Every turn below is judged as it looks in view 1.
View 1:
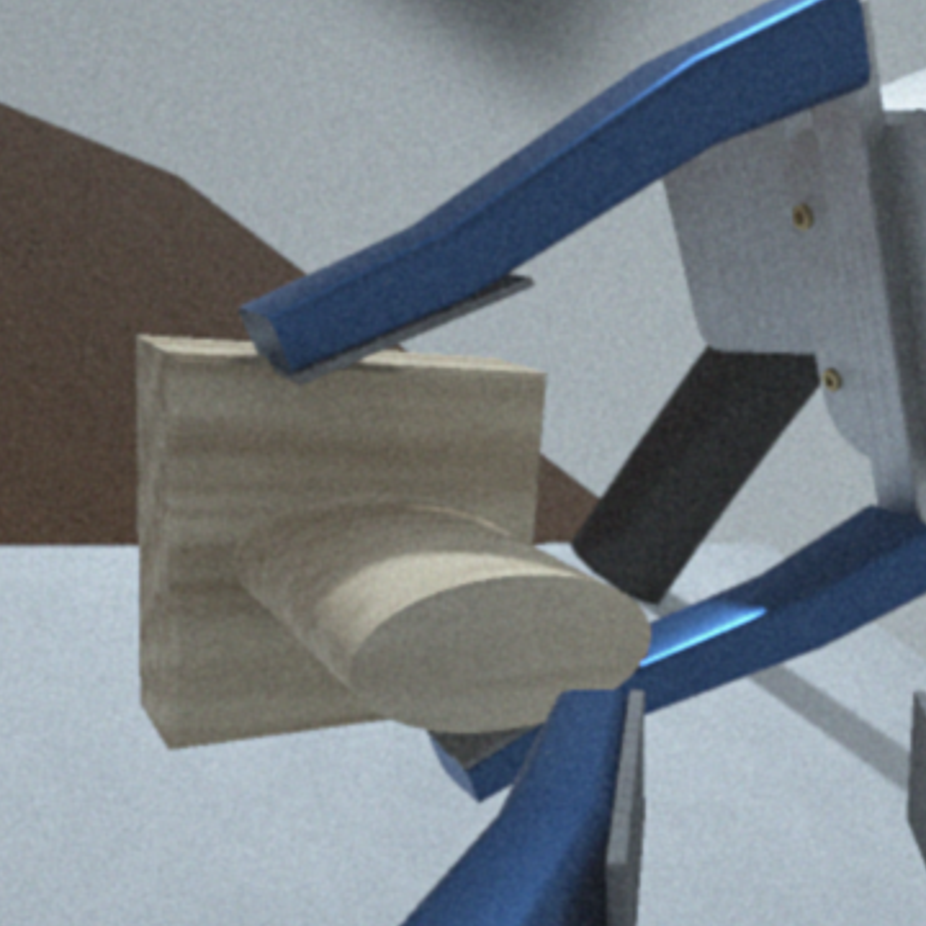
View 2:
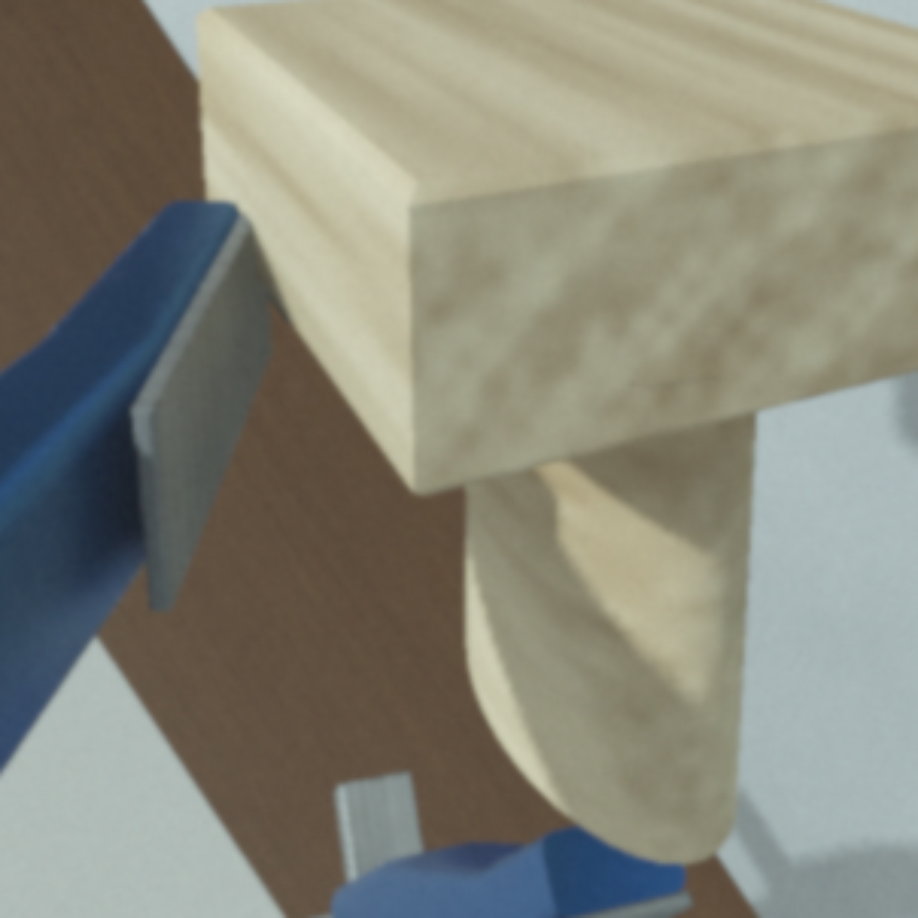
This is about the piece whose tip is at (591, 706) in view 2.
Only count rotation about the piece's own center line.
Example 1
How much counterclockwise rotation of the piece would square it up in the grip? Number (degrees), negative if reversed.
25
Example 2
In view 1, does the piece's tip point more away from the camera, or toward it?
toward
